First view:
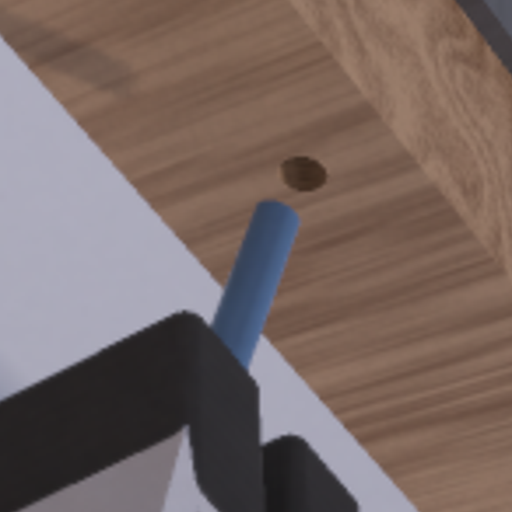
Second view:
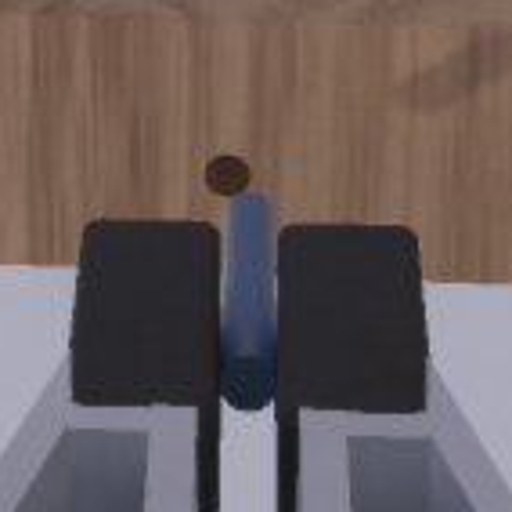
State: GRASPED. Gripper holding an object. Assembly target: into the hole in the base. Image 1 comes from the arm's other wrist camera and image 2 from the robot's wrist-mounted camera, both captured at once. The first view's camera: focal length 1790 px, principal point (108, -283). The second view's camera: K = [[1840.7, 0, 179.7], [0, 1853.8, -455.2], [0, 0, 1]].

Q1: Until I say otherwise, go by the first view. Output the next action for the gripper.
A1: Swing the object's rear end 10 degrees right and 5 degrees towards the camera, pivoting on its leading end. Shift the object 1.8 mm right and 1.5 mm away from the camera. Then slide it straight in.
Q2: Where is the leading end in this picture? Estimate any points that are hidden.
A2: (277, 216)
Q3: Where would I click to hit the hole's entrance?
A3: (302, 174)
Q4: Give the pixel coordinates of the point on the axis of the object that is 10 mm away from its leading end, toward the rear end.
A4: (242, 309)
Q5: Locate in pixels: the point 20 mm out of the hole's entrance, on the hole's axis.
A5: (281, 355)
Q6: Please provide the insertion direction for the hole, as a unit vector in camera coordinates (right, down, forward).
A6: [0.18, -0.52, 0.84]
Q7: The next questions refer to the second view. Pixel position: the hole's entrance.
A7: (227, 176)
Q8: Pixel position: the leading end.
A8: (249, 214)
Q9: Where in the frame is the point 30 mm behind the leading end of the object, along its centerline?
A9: (248, 374)
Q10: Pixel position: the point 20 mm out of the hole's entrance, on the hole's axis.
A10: (215, 311)
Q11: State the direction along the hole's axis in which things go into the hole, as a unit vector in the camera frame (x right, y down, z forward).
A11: [0.08, -0.21, 0.97]
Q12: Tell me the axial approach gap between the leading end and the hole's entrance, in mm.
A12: 6.8 mm
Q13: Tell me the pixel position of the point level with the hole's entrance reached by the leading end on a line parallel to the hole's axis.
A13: (252, 172)
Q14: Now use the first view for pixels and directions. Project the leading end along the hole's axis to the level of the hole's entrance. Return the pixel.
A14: (284, 159)
